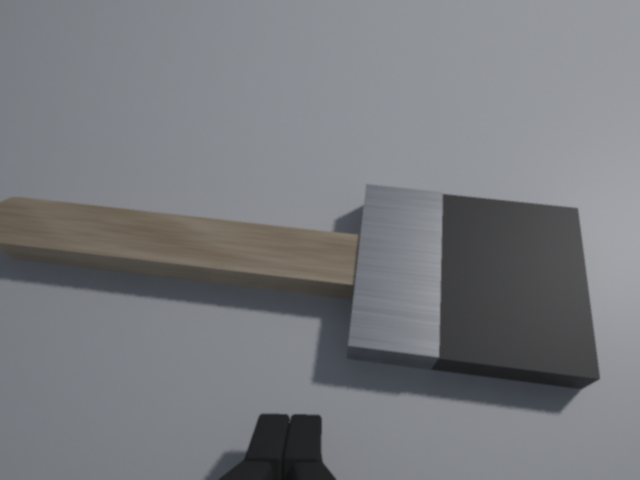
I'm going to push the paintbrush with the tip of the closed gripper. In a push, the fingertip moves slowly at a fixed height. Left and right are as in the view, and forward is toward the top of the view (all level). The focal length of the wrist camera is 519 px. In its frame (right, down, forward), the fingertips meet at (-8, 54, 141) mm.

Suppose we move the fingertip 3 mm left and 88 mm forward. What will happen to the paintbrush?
It slides, and turns clockwise by about 30° (seen from above).

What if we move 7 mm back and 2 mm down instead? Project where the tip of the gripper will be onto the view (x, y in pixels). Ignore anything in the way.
(289, 468)

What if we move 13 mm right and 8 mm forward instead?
(336, 409)

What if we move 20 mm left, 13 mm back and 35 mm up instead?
(178, 478)

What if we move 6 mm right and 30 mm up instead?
(308, 416)
